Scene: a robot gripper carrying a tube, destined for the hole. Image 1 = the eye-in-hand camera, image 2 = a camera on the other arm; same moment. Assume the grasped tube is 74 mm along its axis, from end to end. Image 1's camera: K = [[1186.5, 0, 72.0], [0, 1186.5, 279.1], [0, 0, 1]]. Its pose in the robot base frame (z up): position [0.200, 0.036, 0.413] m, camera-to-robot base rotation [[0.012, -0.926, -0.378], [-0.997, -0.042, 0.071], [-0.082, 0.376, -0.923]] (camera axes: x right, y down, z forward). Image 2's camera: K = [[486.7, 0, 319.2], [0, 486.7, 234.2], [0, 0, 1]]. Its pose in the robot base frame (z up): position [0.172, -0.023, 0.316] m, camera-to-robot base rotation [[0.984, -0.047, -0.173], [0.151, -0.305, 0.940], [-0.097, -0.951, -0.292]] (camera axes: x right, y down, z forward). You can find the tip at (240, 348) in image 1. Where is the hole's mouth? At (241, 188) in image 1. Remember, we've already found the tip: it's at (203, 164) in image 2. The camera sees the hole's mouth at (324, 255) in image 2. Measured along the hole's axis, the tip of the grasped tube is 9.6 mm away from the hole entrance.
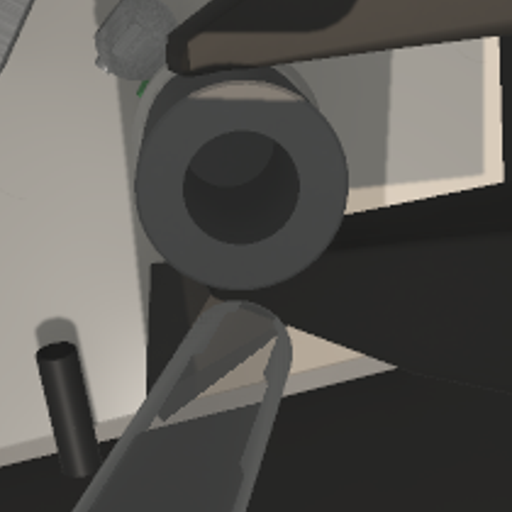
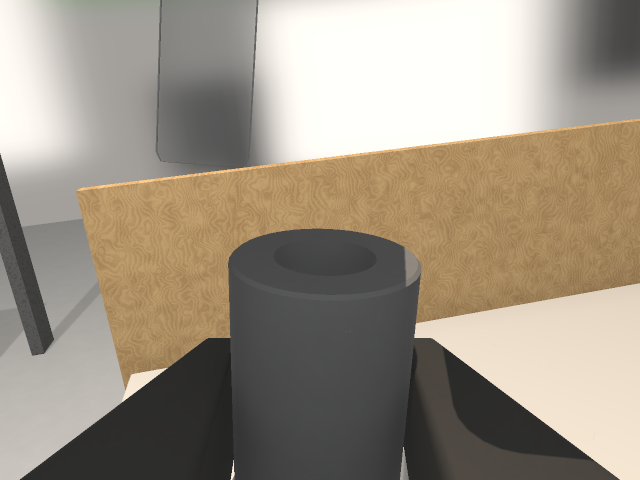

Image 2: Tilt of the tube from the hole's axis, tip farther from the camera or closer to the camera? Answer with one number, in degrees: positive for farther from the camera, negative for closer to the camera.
-10
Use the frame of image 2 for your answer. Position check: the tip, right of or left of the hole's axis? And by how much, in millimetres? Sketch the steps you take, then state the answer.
Tip at (203, 164), hole at (324, 255)
Gap along the axis ≈ 9.6 mm
Pushed straight in, it lands at (206, 247)
Its miss has a component of 118.0 px left
Scale that way ≈ 8.78 px/mm
Offset = 118.0 / 8.78 = 13.4 mm
So: left, 13.4 mm
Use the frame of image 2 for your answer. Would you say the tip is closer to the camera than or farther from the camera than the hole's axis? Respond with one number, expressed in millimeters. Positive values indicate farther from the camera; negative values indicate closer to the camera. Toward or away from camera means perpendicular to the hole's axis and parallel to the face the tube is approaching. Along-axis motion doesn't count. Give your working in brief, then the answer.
Tip at (203, 164), hole at (324, 255)
Gap along the axis ≈ 9.6 mm
Pushed straight in, it lands at (206, 247)
Its miss has a component of 9.7 px farther from the camera
Scale that way ≈ 2.97 px/mm
Offset = 9.7 / 2.97 = 3.3 mm
So: 3.3
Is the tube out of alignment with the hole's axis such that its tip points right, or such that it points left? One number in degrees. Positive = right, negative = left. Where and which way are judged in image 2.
-4
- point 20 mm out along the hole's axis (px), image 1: (253, 231)
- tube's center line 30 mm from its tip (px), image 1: (185, 465)
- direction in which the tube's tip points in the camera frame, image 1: [0.26, -0.23, 0.94]
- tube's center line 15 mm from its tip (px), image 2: (209, 22)
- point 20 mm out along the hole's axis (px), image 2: (331, 69)
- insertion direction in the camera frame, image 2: [-0.03, 0.95, 0.31]
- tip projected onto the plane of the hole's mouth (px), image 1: (235, 319)
